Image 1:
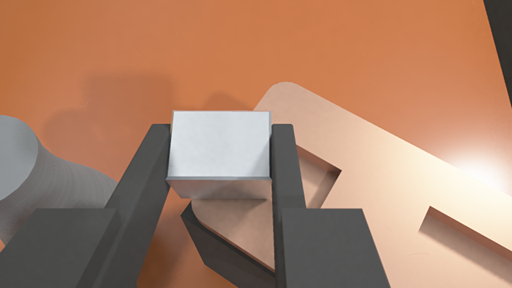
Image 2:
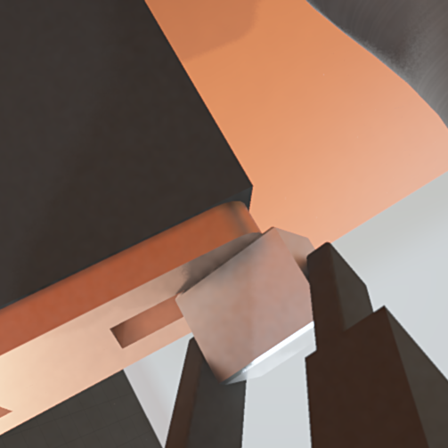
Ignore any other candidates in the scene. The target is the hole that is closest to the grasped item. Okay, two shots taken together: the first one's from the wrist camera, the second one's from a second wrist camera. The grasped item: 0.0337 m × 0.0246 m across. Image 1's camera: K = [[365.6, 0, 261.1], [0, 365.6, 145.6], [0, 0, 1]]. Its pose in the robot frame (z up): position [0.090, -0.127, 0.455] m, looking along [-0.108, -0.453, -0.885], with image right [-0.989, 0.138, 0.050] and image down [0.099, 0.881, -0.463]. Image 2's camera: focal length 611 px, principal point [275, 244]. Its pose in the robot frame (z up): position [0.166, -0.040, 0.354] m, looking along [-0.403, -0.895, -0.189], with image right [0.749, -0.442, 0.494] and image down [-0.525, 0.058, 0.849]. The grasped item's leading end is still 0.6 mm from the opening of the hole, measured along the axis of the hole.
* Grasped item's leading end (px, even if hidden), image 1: [226, 168]
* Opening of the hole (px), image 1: [287, 174]
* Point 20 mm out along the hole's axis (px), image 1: [291, 154]
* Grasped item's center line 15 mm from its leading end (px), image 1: [223, 155]
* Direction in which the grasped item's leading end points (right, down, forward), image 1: [-0.01, 0.37, 0.93]
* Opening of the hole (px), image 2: [173, 309]
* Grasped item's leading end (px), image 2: [242, 264]
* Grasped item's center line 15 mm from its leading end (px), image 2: [269, 311]
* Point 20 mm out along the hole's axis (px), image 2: [207, 371]
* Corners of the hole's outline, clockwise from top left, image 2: [109, 328], [229, 267], [226, 294], [122, 349]
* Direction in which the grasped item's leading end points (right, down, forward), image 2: [-0.49, -0.82, 0.30]
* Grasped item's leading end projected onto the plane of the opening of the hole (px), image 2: [241, 263]
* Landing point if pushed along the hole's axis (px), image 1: [226, 169]
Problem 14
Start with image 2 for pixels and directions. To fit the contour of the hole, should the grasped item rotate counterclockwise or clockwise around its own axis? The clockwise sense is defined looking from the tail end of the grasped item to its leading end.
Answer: Clockwise
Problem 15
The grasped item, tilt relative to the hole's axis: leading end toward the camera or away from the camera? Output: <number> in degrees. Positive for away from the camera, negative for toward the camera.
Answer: 2
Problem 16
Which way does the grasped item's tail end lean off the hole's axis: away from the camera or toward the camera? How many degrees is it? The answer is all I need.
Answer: Toward, 2 deg
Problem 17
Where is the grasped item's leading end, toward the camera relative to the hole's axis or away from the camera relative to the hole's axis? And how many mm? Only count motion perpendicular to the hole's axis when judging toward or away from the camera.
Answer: Toward, 7.9 mm
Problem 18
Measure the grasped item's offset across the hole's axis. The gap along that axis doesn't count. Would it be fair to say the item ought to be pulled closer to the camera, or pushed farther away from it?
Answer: pushed
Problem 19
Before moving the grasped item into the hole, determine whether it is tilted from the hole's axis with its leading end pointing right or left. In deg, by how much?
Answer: Right, 1 deg
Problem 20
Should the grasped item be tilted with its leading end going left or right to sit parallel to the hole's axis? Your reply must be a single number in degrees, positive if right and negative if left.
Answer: -1
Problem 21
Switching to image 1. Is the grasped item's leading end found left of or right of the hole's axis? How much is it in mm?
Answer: Left, 24.0 mm
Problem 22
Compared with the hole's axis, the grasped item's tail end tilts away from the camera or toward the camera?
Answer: Toward
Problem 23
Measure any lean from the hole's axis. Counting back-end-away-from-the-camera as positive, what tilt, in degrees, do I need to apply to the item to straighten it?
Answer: 2 degrees
